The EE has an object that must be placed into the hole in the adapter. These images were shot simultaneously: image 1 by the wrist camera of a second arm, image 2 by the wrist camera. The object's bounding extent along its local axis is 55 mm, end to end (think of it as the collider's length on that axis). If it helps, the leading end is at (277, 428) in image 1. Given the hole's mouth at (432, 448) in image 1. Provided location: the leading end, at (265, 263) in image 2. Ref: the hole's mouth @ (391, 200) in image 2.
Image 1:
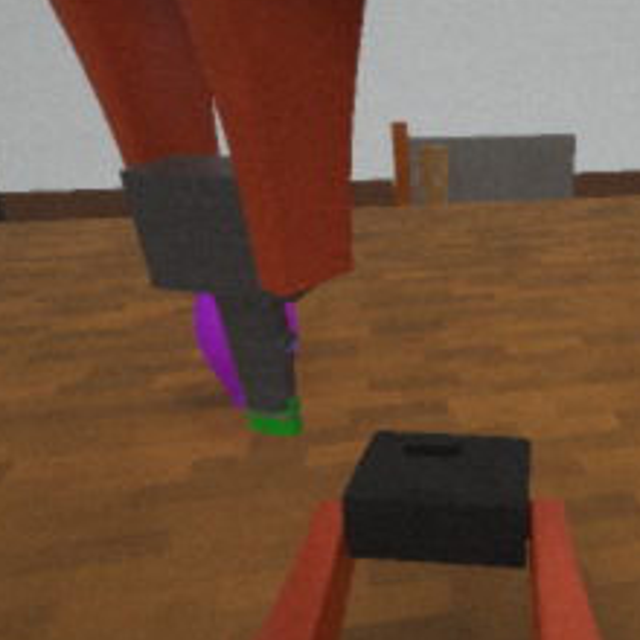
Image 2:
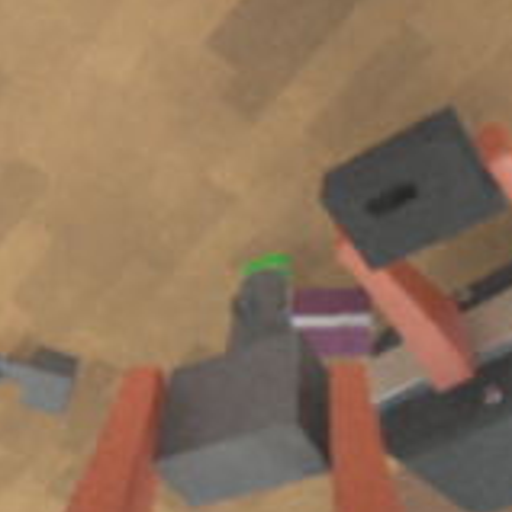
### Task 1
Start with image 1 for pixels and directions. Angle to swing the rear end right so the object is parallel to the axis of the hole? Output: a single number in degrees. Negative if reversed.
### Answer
2.0
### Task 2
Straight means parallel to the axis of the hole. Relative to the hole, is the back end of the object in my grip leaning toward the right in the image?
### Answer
No
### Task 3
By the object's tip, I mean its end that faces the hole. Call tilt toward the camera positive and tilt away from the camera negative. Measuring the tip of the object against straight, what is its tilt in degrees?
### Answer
-5.9°
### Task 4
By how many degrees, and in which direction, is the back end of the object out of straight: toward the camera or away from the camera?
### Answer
5.9°, toward the camera
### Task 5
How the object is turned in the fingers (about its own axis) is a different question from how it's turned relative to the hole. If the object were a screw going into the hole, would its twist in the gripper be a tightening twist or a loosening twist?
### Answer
It would be a loosening twist of 24.9 degrees.
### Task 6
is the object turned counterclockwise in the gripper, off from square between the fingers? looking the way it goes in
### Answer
yes
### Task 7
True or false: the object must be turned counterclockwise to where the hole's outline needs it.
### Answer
True
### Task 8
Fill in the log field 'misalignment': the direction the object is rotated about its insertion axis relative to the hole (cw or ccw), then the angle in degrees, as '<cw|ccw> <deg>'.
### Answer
cw 8.4
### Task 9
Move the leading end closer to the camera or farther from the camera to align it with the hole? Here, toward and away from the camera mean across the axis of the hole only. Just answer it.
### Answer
Closer
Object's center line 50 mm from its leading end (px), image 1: (227, 194)
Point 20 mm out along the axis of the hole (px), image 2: (393, 248)
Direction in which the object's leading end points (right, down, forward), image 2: [0.03, -0.55, 0.83]
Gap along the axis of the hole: 2.1 mm
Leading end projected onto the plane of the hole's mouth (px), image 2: (266, 259)
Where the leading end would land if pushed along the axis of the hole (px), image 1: (278, 437)
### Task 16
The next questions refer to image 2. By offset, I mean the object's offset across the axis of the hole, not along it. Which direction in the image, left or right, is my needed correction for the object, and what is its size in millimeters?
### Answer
Right, 27.1 mm
